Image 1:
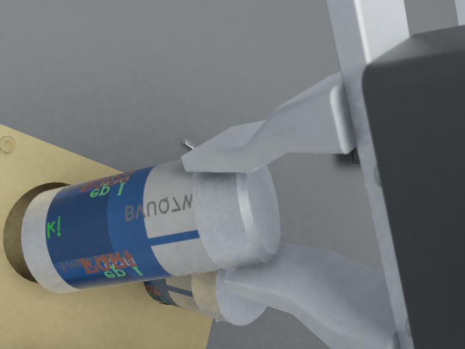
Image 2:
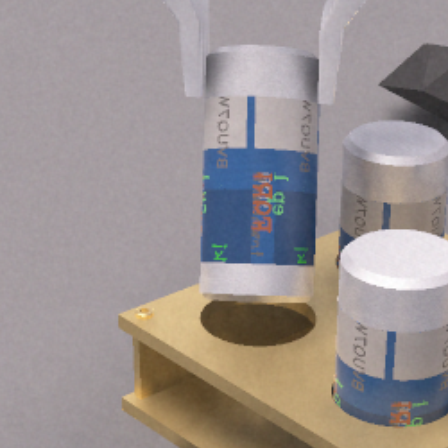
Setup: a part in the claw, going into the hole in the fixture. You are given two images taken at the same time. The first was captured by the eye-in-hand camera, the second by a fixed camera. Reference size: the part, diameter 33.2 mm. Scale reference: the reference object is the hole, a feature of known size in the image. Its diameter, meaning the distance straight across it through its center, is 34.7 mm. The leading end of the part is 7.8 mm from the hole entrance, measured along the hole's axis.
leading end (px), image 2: (256, 301)
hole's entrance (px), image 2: (258, 317)
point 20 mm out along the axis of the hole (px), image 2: (259, 257)
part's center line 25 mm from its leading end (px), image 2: (259, 215)

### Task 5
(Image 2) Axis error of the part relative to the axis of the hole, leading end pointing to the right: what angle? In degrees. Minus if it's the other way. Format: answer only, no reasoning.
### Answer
-1
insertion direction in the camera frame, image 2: [-0.05, 0.85, 0.52]
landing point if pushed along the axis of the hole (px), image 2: (256, 324)
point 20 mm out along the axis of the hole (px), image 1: (86, 239)
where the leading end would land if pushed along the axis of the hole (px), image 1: (43, 238)
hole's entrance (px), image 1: (55, 232)

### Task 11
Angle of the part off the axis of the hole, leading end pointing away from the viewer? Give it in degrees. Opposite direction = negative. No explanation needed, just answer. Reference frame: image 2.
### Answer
-27

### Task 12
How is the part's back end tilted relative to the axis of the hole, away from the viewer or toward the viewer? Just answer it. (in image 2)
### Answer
away
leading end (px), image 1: (54, 241)
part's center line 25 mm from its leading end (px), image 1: (121, 229)

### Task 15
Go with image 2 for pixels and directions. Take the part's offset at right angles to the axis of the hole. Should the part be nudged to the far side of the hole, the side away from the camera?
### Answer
Yes
